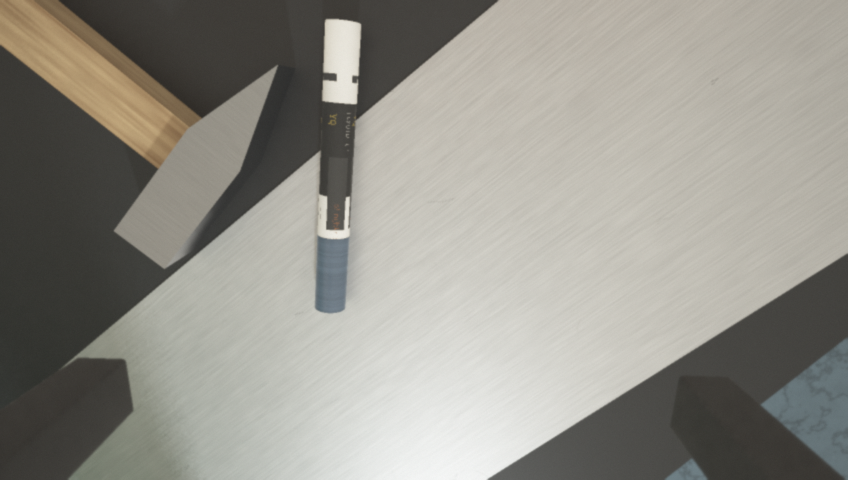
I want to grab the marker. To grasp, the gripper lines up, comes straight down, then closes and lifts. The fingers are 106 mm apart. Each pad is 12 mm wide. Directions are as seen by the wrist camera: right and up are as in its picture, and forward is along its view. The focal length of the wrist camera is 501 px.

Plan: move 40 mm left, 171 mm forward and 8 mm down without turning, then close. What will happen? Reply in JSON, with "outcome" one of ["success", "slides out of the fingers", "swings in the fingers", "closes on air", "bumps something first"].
{"outcome": "slides out of the fingers"}

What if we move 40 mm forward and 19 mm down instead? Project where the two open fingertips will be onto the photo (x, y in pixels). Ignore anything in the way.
(214, 414) and (601, 426)

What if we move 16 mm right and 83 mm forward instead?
(310, 319) and (604, 327)
